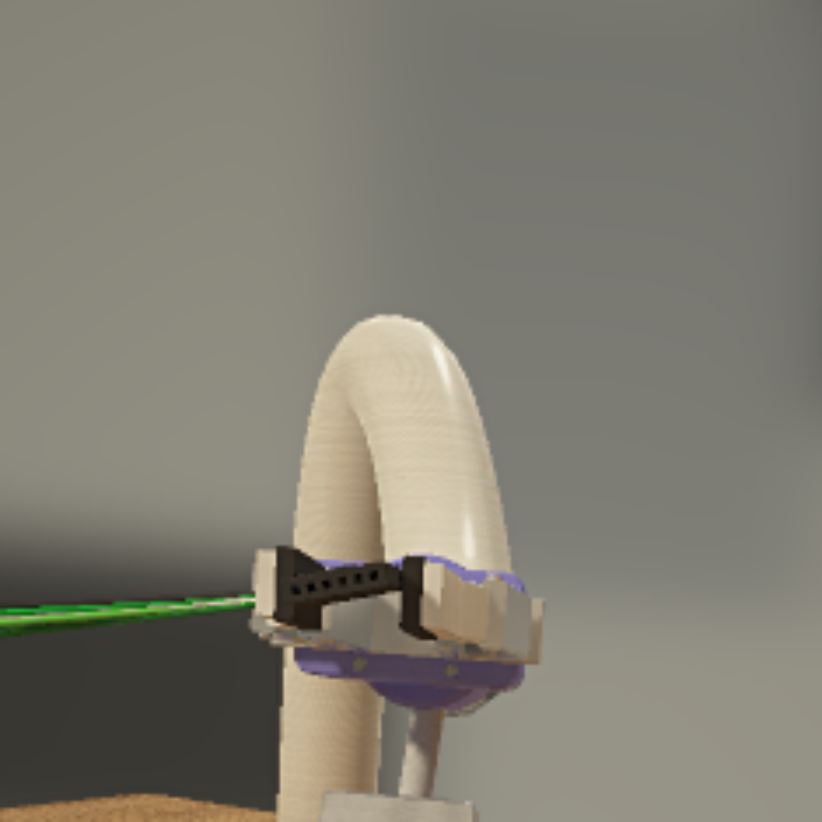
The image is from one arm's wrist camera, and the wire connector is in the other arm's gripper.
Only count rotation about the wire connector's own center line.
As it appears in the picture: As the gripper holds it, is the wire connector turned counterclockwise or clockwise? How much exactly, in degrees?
Counterclockwise, 14 deg

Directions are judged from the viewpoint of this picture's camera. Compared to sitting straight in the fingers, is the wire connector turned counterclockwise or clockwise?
Counterclockwise
